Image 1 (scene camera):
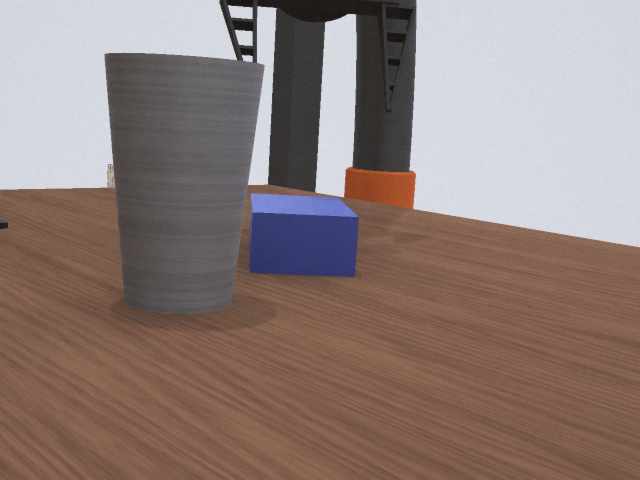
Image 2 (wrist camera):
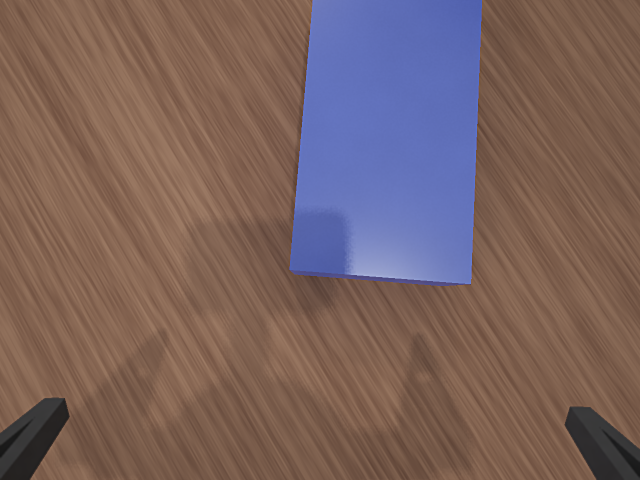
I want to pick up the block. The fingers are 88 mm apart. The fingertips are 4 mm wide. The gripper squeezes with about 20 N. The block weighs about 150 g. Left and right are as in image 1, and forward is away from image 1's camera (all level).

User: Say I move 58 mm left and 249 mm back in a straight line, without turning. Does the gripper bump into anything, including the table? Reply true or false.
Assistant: true
